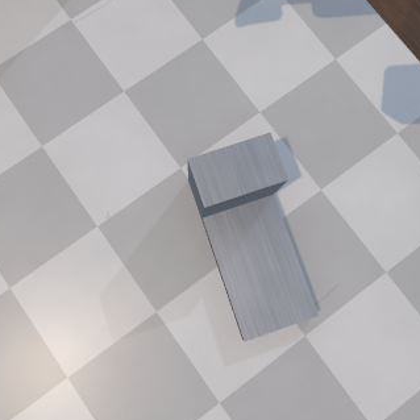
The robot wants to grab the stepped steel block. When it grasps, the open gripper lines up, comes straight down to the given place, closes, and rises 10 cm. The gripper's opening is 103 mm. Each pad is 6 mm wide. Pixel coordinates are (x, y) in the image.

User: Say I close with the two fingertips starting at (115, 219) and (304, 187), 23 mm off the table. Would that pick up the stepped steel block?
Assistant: Yes.
